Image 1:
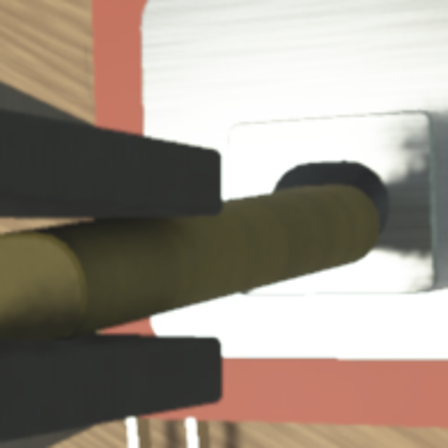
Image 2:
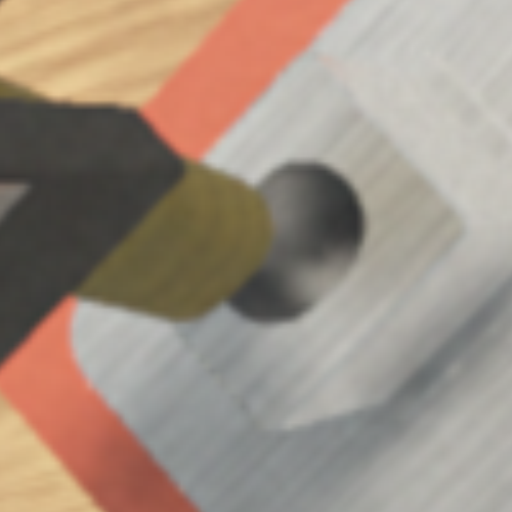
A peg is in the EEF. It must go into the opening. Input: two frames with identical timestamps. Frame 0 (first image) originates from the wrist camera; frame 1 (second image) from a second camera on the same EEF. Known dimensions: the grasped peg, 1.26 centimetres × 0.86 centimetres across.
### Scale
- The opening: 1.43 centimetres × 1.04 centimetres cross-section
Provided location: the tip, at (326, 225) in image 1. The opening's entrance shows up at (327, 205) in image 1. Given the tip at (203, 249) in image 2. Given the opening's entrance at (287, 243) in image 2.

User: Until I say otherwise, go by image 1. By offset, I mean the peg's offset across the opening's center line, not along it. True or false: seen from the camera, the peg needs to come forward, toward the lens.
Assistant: False
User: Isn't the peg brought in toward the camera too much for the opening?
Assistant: Yes
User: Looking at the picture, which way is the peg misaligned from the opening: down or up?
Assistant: Down
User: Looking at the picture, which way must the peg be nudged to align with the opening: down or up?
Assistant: Up
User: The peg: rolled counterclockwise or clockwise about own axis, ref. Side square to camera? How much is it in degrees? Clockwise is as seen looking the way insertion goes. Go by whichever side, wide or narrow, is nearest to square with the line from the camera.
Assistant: 10.1° clockwise
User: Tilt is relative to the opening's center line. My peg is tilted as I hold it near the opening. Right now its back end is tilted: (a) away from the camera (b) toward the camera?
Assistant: a
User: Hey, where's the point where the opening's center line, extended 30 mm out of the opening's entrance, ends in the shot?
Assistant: (223, 205)
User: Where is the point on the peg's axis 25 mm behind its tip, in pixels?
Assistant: (209, 249)
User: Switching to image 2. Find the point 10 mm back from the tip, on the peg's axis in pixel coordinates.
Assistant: (153, 233)
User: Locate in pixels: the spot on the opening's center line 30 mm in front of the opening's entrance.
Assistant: (129, 249)
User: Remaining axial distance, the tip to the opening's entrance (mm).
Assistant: 8.8 mm
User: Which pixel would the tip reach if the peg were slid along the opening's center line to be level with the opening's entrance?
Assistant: (245, 247)
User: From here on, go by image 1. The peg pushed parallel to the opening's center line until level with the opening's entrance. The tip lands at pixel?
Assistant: (352, 225)
